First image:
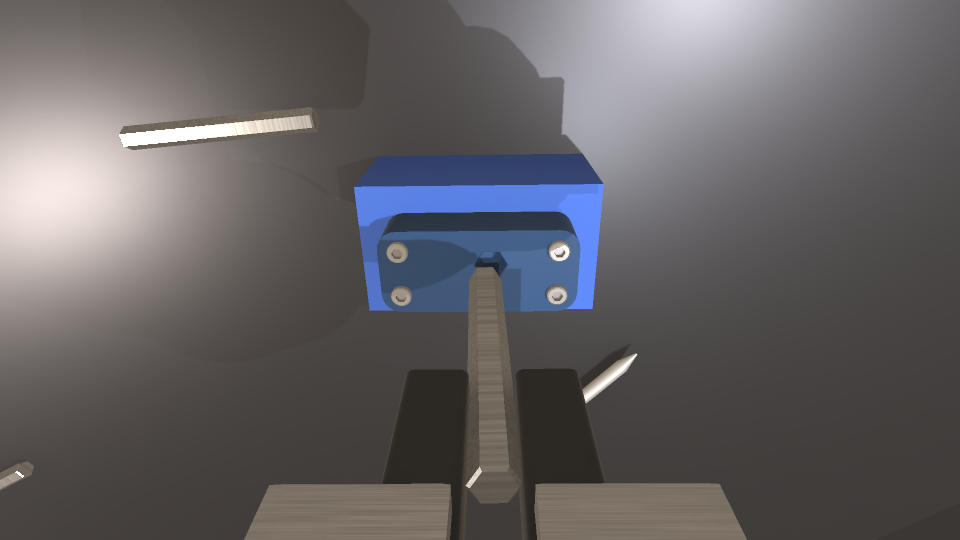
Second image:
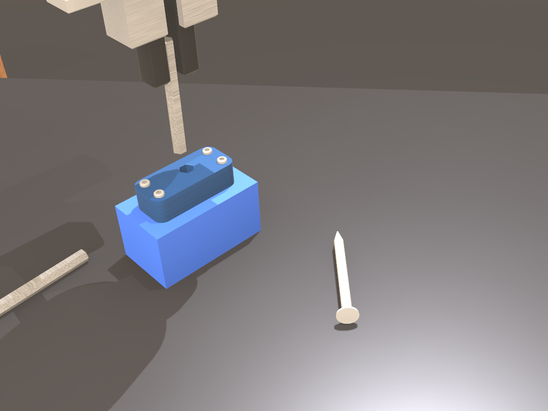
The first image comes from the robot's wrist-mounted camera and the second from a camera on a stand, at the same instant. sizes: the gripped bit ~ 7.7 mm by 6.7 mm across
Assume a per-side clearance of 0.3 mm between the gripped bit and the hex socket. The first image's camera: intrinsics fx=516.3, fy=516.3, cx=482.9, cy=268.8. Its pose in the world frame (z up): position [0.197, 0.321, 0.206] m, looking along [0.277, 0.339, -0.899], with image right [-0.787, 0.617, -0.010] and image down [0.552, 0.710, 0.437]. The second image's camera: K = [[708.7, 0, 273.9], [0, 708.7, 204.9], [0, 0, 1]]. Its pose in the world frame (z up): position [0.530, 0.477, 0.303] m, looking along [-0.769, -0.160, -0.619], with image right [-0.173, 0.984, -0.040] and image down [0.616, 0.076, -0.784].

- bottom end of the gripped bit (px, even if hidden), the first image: (485, 279)
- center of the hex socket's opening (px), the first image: (491, 265)
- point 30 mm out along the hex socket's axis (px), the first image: (491, 326)
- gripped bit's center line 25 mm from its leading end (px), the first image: (487, 334)
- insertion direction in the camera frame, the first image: [0.01, -0.44, 0.90]
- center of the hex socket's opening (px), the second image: (186, 168)
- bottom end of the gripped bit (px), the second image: (180, 151)
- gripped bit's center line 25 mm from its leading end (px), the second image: (174, 109)
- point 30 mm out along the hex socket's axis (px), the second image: (179, 120)
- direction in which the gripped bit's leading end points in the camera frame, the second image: [0.03, 0.80, 0.59]
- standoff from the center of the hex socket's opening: 11.2 mm
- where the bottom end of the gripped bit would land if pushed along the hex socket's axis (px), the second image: (182, 168)
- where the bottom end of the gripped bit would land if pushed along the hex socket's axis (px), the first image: (485, 259)

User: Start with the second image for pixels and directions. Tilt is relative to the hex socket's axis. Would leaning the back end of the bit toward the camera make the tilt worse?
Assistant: No

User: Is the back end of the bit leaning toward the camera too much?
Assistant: No

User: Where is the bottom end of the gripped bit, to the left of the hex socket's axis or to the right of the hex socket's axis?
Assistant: left

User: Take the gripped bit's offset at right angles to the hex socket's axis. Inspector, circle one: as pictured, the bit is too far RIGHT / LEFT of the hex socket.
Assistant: Left

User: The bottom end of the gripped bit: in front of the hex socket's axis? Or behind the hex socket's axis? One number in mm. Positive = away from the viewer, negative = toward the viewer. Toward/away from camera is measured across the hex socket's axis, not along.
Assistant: 0.5

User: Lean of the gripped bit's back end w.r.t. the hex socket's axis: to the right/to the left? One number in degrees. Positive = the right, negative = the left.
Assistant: 1

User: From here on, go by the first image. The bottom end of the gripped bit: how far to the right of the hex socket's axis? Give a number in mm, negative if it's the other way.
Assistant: -1.6

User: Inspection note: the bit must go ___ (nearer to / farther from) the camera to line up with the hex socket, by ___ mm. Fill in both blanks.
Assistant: Farther from, 1.6 mm

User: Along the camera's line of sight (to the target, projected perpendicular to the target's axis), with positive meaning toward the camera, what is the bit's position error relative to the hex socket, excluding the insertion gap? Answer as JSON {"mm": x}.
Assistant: {"mm": 1.6}
